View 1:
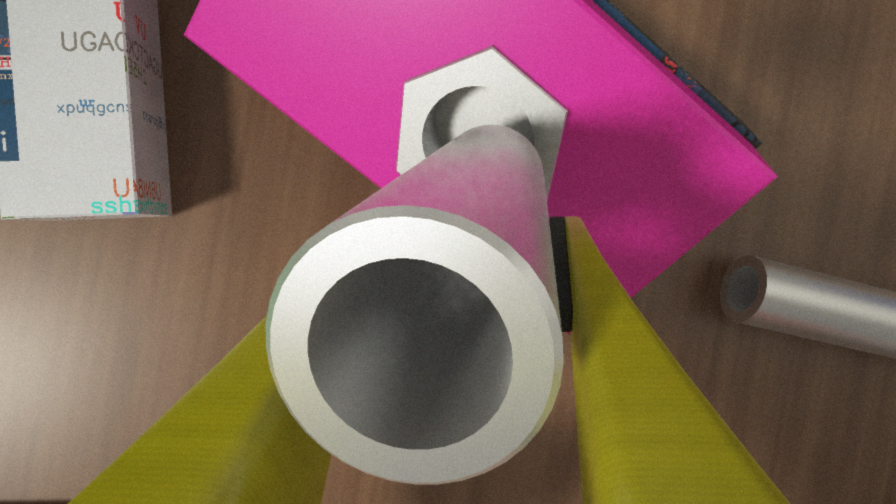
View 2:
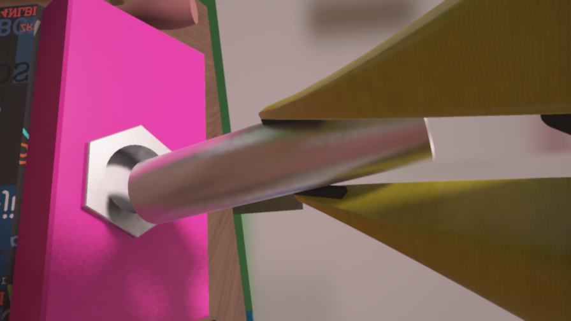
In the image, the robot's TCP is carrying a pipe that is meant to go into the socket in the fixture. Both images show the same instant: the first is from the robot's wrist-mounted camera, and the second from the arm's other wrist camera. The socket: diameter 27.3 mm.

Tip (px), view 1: (490, 178)
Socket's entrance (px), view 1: (477, 143)
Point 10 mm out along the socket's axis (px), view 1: (470, 156)
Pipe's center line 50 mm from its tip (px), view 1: (467, 228)
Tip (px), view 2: (154, 191)
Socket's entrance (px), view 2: (139, 178)
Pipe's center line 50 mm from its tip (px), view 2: (277, 157)
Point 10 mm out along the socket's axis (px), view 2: (155, 174)
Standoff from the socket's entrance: 11 mm
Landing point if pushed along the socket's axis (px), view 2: (137, 195)
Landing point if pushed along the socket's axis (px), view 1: (495, 162)
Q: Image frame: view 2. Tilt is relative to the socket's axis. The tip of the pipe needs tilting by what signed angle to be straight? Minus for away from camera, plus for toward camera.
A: -13°
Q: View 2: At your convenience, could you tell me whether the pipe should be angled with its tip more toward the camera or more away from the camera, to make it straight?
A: Away
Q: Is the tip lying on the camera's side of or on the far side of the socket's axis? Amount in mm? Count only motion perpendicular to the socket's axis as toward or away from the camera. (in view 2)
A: Camera's side, 3 mm
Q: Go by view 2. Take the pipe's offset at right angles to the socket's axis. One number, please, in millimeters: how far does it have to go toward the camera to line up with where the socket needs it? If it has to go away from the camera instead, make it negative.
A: -3 mm
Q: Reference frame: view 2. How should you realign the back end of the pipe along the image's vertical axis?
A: Tilt it down
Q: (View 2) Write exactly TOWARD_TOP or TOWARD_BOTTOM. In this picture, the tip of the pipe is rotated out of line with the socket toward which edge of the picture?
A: TOWARD_BOTTOM
